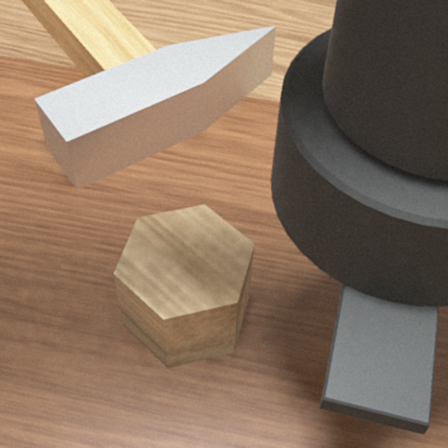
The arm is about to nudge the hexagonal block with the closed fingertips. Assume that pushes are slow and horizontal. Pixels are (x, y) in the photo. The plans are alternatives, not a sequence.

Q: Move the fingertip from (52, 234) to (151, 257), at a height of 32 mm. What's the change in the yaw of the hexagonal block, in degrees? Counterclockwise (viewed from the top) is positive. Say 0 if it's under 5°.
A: 0

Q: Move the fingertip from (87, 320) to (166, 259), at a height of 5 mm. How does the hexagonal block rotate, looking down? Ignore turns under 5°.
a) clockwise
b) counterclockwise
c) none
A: a

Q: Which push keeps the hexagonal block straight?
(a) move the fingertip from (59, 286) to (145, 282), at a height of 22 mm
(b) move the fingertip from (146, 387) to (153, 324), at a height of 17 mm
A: (a)

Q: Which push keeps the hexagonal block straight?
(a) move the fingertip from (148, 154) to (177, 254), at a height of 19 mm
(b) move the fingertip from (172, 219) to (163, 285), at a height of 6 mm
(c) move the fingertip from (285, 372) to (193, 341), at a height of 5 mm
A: (a)

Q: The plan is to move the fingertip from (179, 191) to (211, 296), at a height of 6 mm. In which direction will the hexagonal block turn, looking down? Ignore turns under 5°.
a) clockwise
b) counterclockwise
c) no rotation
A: a

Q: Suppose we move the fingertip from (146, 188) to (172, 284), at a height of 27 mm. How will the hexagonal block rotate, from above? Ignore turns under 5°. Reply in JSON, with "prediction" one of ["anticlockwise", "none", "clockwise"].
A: {"prediction": "anticlockwise"}

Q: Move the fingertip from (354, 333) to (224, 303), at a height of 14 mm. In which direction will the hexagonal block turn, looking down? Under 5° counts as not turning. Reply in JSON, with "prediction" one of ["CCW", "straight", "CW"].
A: {"prediction": "straight"}
